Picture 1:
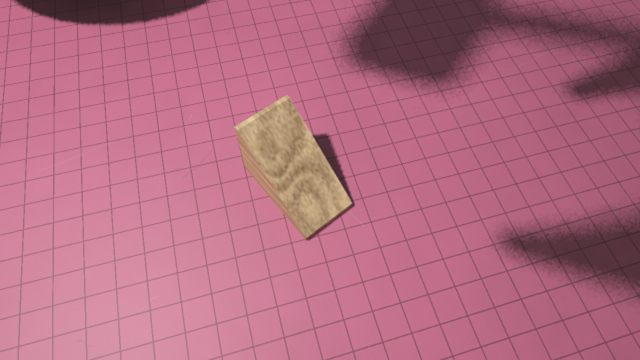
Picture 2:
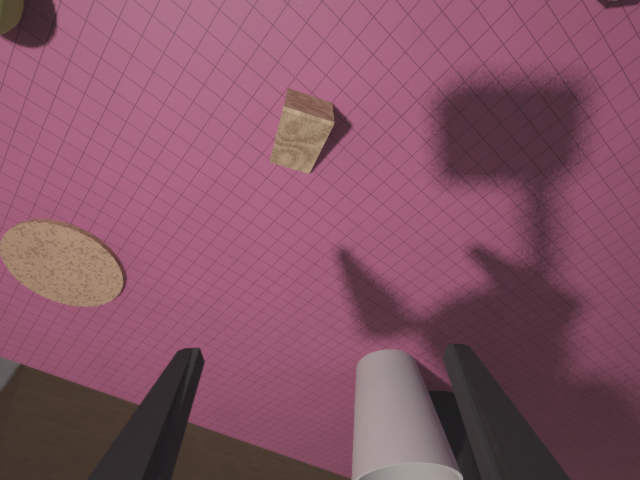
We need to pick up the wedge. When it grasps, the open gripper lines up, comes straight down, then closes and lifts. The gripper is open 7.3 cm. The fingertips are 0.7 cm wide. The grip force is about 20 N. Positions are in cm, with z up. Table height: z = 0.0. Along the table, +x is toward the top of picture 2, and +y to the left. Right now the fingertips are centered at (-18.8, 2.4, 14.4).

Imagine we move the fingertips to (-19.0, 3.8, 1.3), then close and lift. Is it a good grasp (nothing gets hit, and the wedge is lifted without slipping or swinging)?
No.
